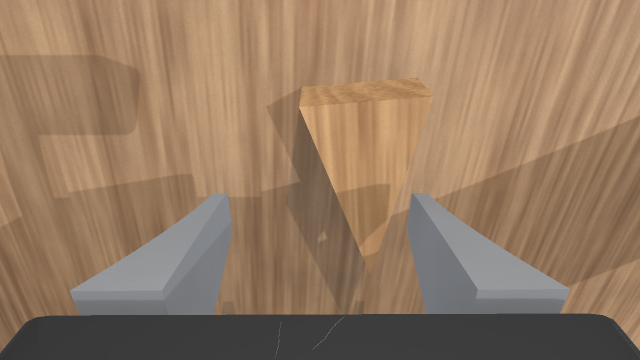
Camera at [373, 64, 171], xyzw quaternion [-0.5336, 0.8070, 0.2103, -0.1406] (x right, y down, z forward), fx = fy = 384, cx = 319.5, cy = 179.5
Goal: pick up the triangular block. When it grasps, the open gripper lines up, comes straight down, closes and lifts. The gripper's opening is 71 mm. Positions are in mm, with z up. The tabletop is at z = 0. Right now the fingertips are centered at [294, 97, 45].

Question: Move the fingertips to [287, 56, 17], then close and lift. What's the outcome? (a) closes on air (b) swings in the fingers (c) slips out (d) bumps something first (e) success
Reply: d

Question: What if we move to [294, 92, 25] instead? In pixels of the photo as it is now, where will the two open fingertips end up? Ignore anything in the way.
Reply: [251, 182] and [413, 181]

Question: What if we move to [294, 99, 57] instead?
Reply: [219, 232] and [411, 231]

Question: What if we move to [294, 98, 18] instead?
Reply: [240, 179] and [395, 179]

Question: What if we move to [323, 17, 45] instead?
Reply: [403, 61] and [623, 60]

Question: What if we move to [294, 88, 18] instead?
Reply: [261, 171] and [417, 170]

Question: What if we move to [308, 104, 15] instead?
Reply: [215, 156] and [373, 155]
